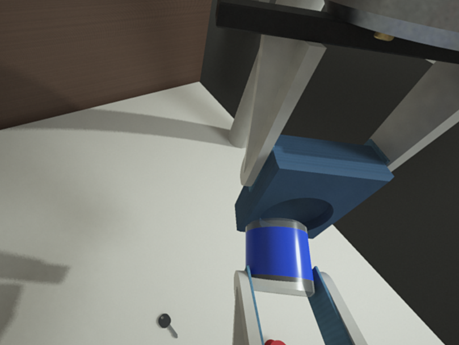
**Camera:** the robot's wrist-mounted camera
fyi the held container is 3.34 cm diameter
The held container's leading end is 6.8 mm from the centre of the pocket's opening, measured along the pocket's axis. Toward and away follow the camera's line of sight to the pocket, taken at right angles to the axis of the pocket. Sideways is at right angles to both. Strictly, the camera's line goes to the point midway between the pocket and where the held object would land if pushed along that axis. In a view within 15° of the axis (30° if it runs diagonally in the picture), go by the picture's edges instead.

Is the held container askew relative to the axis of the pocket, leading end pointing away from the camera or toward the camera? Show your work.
If it were straight, the held container would be seen about 62° from end-on
It's seen about 73° from end-on
Its tail end leans 73 - 62 = 11° away from the camera, so its leading end points toward the camera
=> toward
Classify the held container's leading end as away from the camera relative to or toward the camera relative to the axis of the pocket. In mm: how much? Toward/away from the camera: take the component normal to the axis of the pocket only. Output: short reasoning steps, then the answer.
Leading end at (274, 226), pocket at (294, 218)
Gap along the axis ≈ 6.8 mm
Pushed straight in, it lands at (272, 216)
Its miss has a component of 5.6 px toward the camera
Scale that way ≈ 0.83 px/mm
Offset = 5.6 / 0.83 = 6.7 mm
=> toward, 6.7 mm
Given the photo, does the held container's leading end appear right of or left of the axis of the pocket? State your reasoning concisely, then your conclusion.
Leading end at (274, 226), pocket at (294, 218)
Gap along the axis ≈ 6.8 mm
Pushed straight in, it lands at (272, 216)
Its miss has a component of 21.2 px left
Scale that way ≈ 1.75 px/mm
Offset = 21.2 / 1.75 = 12.1 mm
=> left
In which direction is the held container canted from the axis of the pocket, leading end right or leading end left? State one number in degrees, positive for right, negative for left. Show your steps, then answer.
Leading end at (274, 226)
30 mm back along its center line: (277, 280)
If it were straight, that would be at (285, 278)
The difference has a component of 9.2 px left
At about 2.05 px/mm, that's 9.2 / 2.05 = 4.5 mm
Its tail end leans asin(4.5 / 30) = 9° that way, so its leading end points right
=> 9
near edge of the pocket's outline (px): (291, 199)
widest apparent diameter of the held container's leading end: 53 px
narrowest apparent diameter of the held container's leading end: 15 px
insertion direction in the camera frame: [0.06, -0.79, 0.61]
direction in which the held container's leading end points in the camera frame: [0.11, -0.90, 0.42]
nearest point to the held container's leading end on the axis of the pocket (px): (297, 228)
